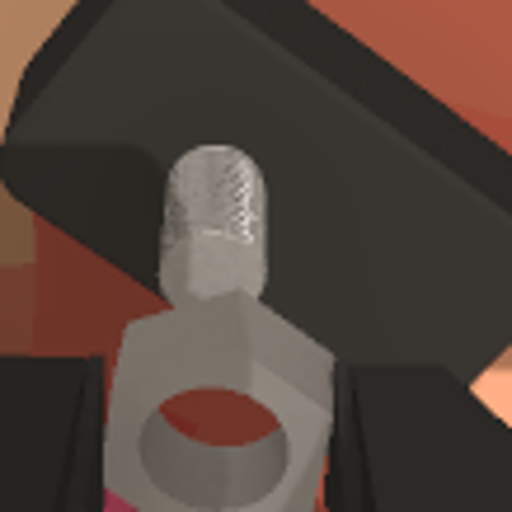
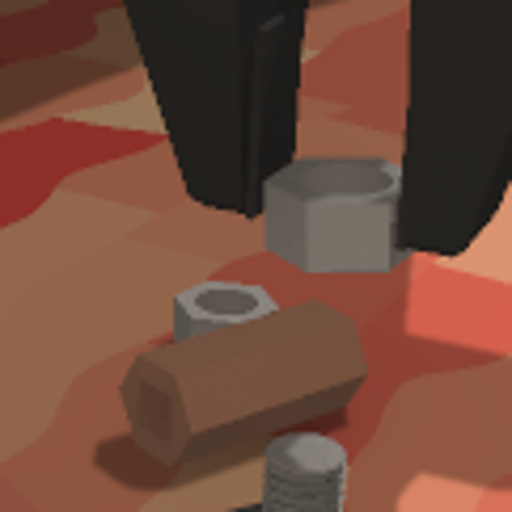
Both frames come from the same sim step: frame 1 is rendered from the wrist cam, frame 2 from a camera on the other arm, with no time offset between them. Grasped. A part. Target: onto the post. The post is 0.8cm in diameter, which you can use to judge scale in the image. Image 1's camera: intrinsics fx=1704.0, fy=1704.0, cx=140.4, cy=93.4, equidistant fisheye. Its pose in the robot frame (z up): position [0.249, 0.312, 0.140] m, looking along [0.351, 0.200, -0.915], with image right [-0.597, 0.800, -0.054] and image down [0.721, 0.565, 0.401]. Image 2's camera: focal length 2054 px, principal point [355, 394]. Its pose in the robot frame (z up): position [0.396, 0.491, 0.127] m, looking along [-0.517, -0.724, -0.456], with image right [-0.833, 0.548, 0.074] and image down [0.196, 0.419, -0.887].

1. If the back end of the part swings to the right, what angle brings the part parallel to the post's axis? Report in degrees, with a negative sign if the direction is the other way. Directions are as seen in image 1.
3.8
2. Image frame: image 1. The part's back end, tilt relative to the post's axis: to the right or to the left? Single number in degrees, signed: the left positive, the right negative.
3.8
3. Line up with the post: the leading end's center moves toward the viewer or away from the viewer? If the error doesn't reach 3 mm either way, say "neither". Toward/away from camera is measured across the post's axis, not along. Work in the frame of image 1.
away
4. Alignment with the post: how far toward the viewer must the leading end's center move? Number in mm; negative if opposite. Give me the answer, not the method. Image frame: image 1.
-3.7
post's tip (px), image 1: [212, 278]
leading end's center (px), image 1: [223, 388]
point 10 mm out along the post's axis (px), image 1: [209, 351]
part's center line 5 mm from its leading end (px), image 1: [216, 433]
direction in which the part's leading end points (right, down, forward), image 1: [0.12, -0.39, 0.91]
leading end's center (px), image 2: [343, 249]
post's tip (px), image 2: [306, 451]
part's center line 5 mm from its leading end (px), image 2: [344, 198]
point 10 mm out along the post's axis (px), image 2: [313, 358]
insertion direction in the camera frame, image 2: [-0.07, 0.89, 0.46]
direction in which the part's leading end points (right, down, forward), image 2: [-0.02, 0.90, 0.43]
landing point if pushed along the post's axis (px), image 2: [329, 437]
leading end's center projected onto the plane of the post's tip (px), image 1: [226, 234]
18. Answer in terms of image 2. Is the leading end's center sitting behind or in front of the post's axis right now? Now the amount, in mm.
behind, 3.2 mm
